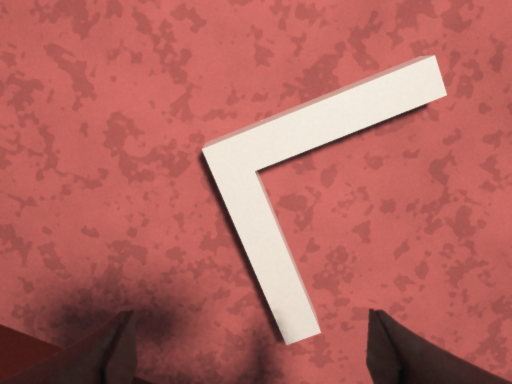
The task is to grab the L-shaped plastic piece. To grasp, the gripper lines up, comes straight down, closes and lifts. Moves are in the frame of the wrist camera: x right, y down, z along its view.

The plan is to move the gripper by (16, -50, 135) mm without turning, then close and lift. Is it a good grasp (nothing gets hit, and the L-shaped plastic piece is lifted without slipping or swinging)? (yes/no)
no

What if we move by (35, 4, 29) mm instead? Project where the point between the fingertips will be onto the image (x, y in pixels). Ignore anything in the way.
(353, 324)

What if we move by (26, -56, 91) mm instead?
(308, 163)

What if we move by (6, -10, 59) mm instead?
(268, 271)

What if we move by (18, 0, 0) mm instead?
(315, 337)

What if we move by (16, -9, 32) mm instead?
(298, 285)

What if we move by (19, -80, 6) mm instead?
(313, 66)
